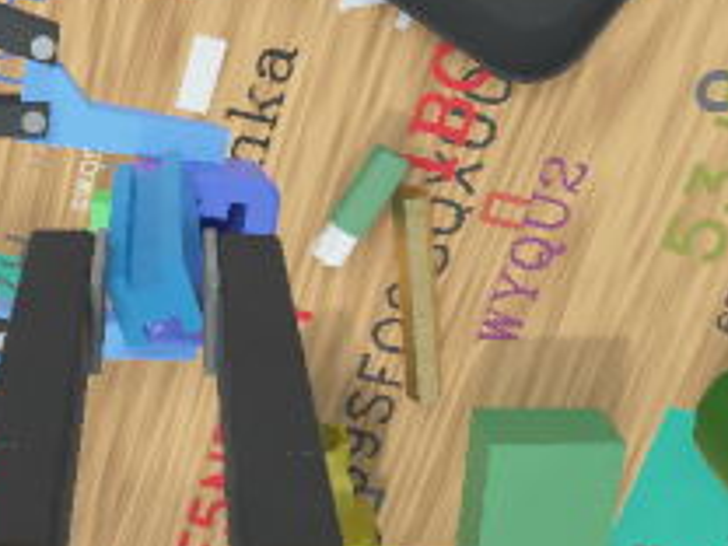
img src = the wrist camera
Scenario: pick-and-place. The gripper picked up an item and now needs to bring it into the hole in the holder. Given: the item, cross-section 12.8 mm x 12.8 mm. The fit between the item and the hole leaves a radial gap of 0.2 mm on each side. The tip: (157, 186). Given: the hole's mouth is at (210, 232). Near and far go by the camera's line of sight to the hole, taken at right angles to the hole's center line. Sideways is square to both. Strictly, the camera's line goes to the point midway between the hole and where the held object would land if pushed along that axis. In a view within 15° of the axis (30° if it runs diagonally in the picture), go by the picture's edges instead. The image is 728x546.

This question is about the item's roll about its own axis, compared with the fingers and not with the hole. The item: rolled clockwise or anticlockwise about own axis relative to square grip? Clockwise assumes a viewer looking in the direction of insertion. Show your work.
Across its tip, its midline runs from (125, 195) to (189, 177)
Square in the fingers, that would run from (123, 185) to (190, 187)
So it's rolled about 19° anticlockwise
Answer: Anticlockwise
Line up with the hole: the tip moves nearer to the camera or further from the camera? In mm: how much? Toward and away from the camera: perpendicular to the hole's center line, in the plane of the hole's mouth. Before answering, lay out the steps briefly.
Tip at (157, 186), hole at (210, 232)
Gap along the axis ≈ 4.9 mm
Pushed straight in, it lands at (155, 180)
Its miss has a component of 68.2 px nearer to the camera
Scale that way ≈ 4.9 px/mm
Offset = 68.2 / 4.9 = 13.9 mm
Answer: 13.9 mm further
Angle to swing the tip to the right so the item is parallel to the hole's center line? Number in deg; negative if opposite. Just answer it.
-8
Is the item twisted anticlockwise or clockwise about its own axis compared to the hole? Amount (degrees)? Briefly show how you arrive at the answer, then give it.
Across its tip, its midline runs from (125, 195) to (189, 177)
Matched to the hole, that would run from (123, 182) to (190, 191)
So it's rolled about 26° anticlockwise
Answer: 26 degrees anticlockwise
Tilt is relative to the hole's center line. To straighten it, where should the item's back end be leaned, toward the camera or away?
It should be leaned toward the camera.
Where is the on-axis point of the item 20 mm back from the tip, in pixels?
(156, 233)
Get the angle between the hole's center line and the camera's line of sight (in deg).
17
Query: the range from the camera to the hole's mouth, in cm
22.5 cm
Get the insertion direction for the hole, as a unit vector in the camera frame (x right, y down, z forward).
[-0.09, -0.17, 0.98]
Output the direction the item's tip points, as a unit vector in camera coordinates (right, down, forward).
[-0.01, -0.35, 0.94]
